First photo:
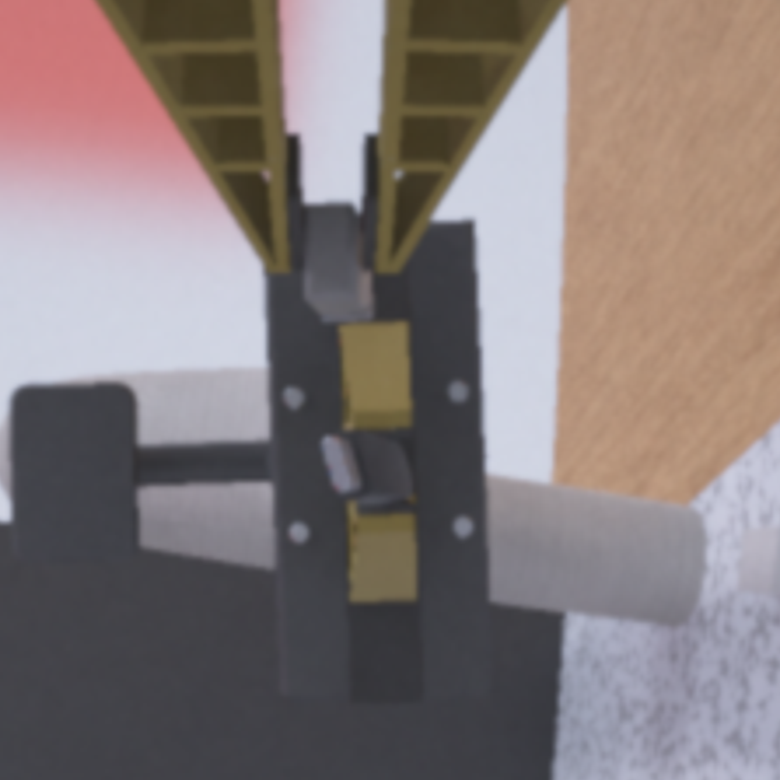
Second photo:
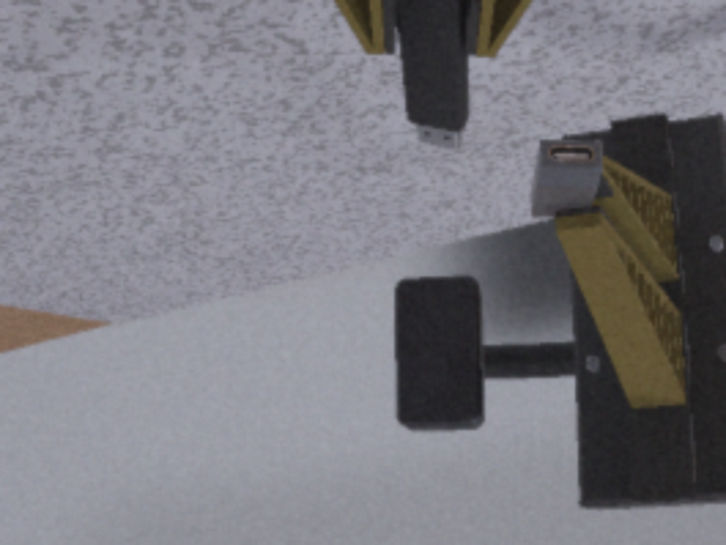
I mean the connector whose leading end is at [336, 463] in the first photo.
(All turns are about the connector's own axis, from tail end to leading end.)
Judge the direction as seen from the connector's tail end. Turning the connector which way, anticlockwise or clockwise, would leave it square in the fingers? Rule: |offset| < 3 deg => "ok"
Anticlockwise

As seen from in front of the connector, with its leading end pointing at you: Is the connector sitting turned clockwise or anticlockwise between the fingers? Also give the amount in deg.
15 deg anticlockwise

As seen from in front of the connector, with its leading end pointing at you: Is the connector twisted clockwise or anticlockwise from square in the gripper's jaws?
Anticlockwise
